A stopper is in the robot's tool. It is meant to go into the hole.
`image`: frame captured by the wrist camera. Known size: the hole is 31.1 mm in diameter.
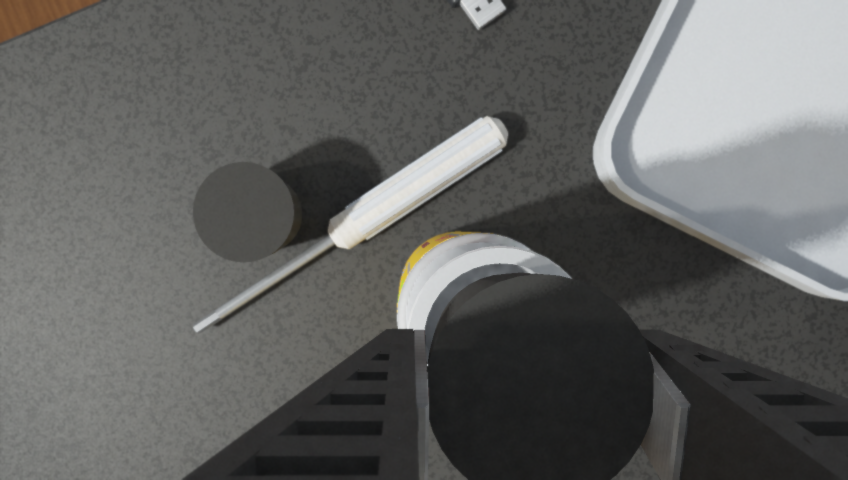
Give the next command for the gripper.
It's lined up and straight, so push it straight in.

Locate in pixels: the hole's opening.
[500, 340]

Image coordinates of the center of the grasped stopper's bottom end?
[507, 348]

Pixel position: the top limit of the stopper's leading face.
[507, 273]

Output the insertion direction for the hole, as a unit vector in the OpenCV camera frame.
[-0.02, -0.02, 1.00]

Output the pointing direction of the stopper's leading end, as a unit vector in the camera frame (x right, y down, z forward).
[-0.02, -0.02, 1.00]

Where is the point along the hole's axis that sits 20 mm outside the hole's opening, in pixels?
[515, 358]

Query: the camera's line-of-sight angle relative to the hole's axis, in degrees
11.5

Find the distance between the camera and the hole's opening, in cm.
14.7 cm

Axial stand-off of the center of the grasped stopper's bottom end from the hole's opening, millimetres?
Unclear when looking along the axis: roughly 2 to 18 mm. A side view would help.

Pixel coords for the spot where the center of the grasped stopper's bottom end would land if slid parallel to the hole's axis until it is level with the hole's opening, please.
[501, 340]

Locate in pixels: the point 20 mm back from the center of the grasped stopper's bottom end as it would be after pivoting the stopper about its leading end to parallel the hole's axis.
[524, 368]
